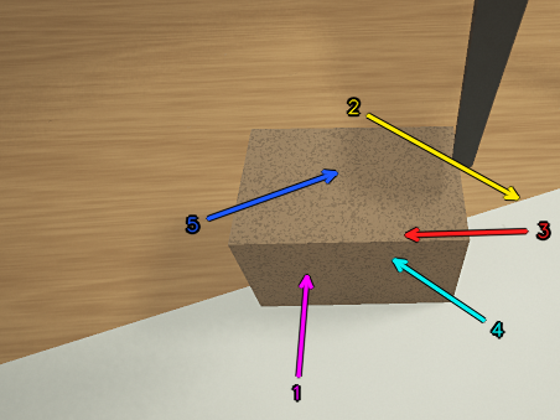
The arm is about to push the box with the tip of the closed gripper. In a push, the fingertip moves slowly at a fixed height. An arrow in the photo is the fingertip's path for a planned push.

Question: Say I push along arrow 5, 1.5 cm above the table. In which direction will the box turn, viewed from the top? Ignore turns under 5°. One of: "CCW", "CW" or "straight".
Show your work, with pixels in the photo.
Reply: The push goes from [208, 218] to [334, 173].
In the photo, it goes mostly right.
The center of mass is at [354, 218]. Projected to the push's height, it's at [356, 233].
The push's line passes above the center of mass.
Pushing right, above the center of mass, turns it clockwise.
Answer: CW
